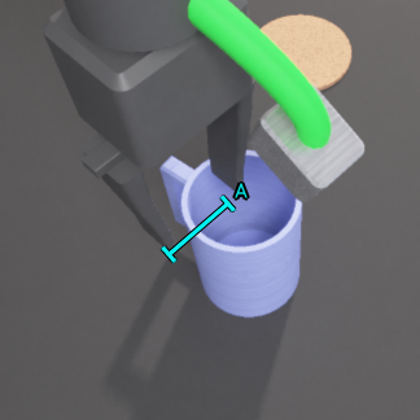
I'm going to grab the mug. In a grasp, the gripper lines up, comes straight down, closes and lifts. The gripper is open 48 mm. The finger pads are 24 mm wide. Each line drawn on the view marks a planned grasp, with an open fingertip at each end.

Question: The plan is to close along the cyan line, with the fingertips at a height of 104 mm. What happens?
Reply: The fingers miss it, and close on air.
